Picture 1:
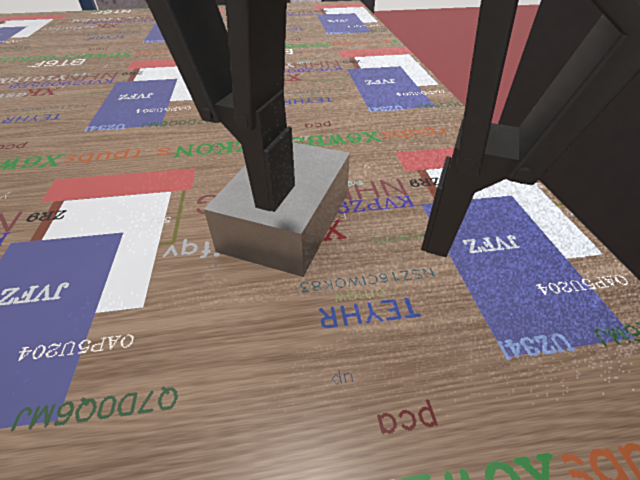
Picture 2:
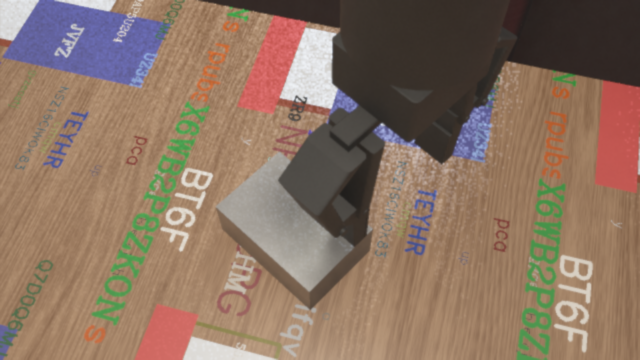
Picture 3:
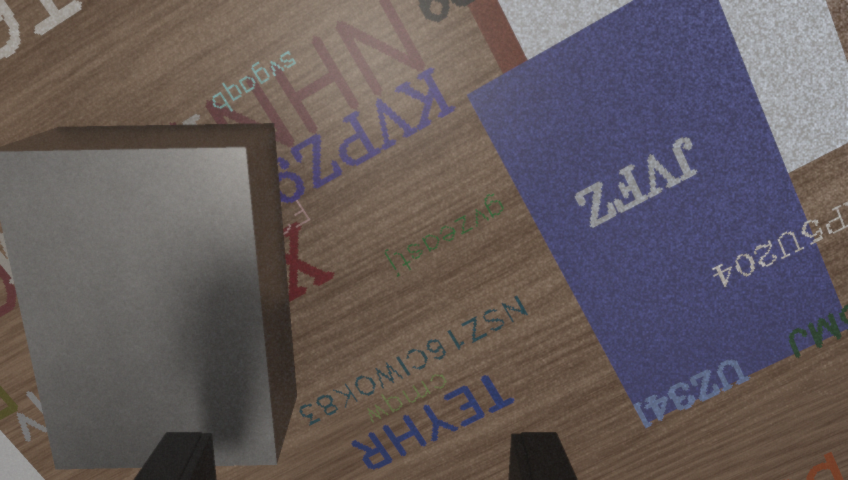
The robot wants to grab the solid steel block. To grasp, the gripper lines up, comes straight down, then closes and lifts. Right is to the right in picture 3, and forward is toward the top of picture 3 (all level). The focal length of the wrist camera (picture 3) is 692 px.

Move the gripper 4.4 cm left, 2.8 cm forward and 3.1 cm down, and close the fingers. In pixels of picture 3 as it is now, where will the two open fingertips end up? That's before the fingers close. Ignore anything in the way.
(54, 293) and (311, 294)

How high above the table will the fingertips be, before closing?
1.0 cm

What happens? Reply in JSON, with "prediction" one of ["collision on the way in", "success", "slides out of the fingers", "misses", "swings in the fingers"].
{"prediction": "success"}

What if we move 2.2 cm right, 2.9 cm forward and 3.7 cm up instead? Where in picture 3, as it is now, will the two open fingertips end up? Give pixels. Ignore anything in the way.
(285, 469) and (701, 469)

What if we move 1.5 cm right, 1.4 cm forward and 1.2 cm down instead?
(291, 386) and (569, 386)

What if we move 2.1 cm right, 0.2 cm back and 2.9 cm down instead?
(334, 407) and (577, 407)
